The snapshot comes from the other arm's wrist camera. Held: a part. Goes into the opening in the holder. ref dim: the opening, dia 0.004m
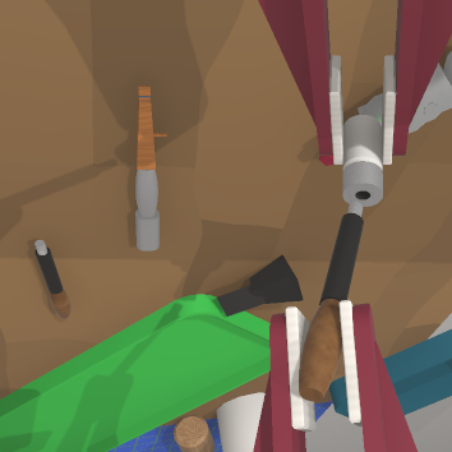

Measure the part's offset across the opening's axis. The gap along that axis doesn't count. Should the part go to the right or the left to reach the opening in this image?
The right

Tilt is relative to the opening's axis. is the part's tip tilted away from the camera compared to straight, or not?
yes

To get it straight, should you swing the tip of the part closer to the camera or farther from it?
closer

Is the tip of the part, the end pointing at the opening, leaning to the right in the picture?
Yes

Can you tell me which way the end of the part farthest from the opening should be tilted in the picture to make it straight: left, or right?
Right

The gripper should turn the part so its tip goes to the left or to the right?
So the tip goes to the left.
